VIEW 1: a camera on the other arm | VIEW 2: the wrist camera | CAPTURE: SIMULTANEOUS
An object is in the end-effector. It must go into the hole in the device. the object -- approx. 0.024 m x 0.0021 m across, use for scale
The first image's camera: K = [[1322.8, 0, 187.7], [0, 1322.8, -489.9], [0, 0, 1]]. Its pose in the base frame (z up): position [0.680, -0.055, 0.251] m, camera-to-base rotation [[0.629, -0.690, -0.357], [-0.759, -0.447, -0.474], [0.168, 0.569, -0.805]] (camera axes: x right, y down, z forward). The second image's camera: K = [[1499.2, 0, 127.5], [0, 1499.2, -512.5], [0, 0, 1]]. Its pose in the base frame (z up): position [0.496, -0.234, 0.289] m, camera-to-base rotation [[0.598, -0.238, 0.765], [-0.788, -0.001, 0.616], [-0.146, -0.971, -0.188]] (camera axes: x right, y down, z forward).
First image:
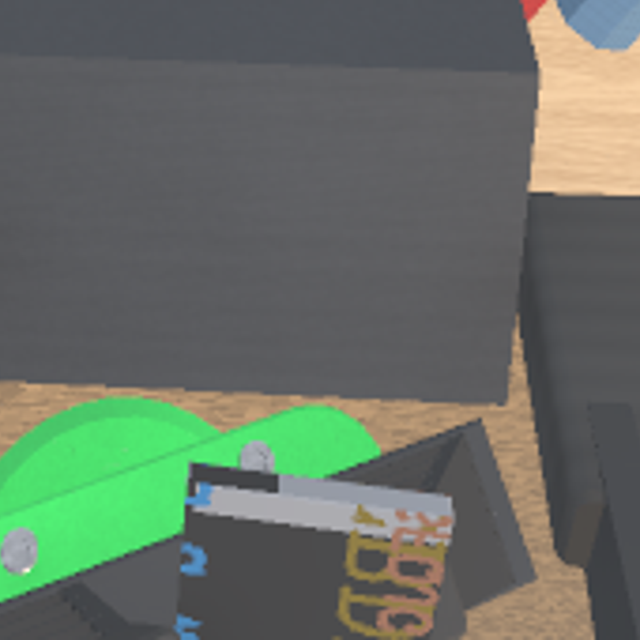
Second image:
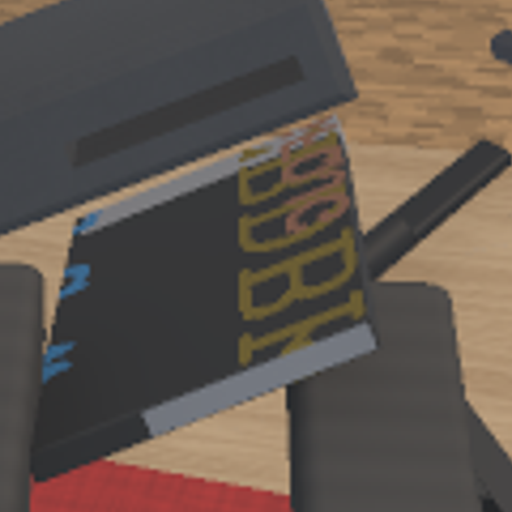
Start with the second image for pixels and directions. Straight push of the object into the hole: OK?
Not yet. Swing the object's tail end 4 degrees toward the viewer, pivoting on its leading end. Turn it 2 degrees clockwise, as seen from its tail end. Shift the object 2 mm to the left and 1 mm away from the viewer. Then guide it straight in.

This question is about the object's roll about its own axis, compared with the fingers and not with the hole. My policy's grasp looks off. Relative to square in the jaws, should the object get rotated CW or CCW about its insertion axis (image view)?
CW
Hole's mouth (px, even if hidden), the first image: (297, 331)
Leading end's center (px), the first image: (319, 489)
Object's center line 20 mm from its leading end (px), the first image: (301, 621)
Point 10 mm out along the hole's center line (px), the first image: (295, 414)
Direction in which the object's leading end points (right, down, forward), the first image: [0.05, -0.92, -0.39]
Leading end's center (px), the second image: (209, 177)
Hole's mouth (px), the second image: (184, 112)
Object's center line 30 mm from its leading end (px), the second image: (201, 384)
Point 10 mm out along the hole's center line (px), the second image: (184, 148)
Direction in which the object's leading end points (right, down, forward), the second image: [0.07, 0.01, 1.00]
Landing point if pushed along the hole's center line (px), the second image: (206, 102)
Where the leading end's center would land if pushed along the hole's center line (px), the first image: (325, 333)
